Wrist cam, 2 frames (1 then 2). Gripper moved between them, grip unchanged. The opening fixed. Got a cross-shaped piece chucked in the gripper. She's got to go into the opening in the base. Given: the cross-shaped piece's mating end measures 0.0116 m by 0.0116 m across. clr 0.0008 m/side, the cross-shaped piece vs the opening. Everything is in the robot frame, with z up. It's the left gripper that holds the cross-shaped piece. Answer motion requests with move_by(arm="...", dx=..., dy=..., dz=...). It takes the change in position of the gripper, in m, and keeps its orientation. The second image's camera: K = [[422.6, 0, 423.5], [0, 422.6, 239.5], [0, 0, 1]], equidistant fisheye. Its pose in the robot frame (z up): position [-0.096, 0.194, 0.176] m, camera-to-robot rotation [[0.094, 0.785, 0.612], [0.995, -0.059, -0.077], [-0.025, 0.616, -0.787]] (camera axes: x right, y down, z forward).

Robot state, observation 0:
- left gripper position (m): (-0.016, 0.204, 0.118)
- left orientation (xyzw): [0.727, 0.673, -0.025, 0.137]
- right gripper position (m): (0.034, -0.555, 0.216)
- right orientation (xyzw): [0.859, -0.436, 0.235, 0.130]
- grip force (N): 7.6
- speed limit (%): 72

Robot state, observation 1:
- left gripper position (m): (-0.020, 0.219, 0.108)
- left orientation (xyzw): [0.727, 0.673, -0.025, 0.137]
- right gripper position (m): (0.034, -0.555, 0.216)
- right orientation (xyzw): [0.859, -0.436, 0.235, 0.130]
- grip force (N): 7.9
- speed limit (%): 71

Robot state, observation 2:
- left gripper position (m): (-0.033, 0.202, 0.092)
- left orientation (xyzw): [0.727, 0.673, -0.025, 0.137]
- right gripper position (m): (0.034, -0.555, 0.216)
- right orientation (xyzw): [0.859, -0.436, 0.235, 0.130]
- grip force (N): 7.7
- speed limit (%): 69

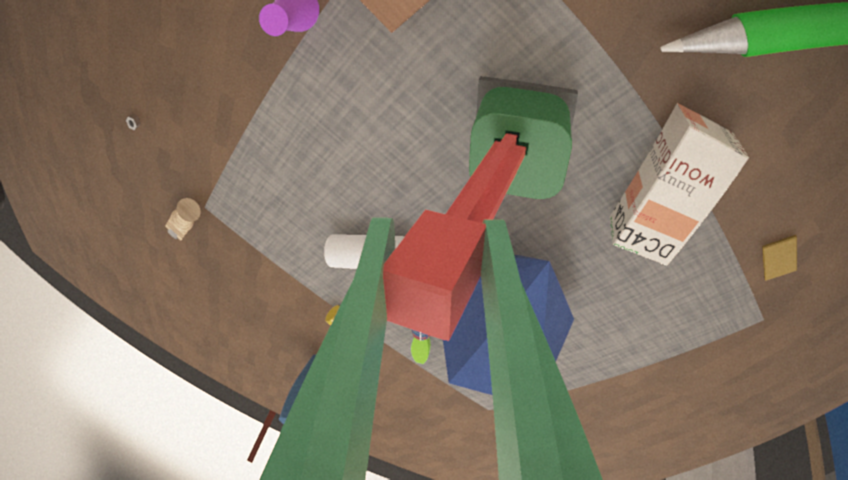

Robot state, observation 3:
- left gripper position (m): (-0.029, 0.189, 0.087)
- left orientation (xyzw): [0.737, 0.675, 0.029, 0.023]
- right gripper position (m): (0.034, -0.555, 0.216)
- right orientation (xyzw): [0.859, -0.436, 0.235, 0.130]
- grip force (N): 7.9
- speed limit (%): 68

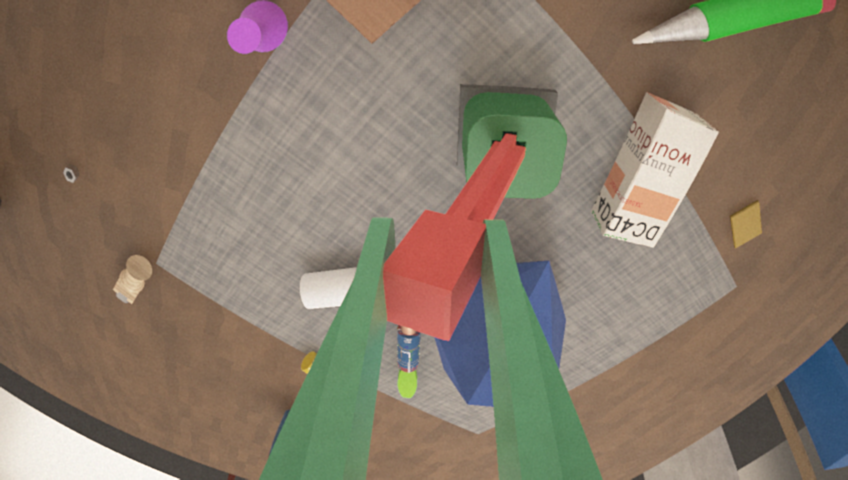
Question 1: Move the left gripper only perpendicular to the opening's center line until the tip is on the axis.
move_by(arm="left", dx=0.002, dy=0.000, dz=0.000)
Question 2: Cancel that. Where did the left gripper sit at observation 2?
(-0.033, 0.202, 0.092)
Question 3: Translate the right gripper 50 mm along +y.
move_by(arm="right", dx=0.000, dy=0.050, dz=0.000)
